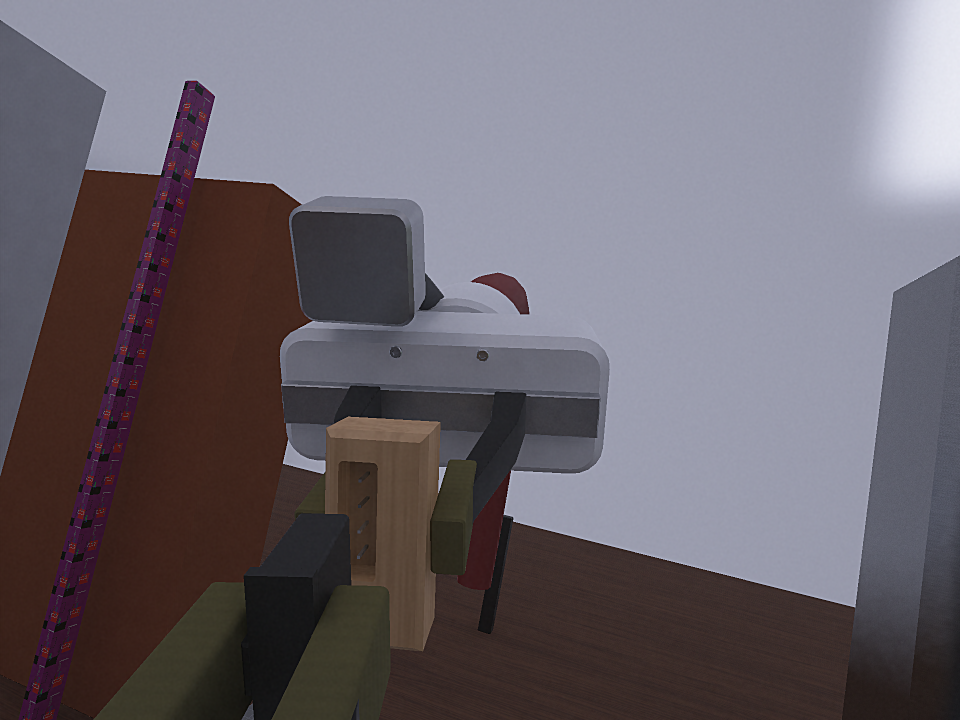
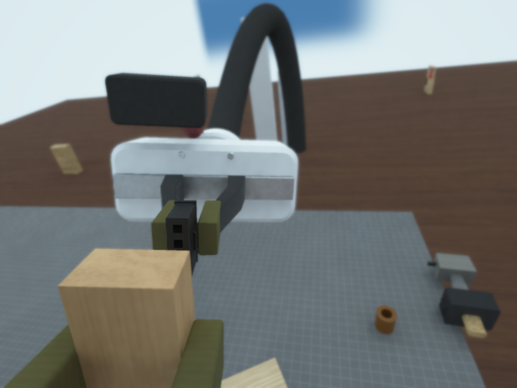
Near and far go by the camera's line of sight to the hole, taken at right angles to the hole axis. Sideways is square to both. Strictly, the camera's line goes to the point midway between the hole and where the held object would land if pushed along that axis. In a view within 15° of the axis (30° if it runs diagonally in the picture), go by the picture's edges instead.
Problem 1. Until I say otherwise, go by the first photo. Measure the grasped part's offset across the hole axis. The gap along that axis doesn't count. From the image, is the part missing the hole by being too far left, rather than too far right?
No
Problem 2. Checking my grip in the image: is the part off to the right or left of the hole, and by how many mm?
Right, 4.8 mm
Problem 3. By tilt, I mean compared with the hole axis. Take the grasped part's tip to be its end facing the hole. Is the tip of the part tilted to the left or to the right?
The tip is tilted to the left.
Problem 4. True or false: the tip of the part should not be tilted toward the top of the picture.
True
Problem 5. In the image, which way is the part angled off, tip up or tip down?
Tip up
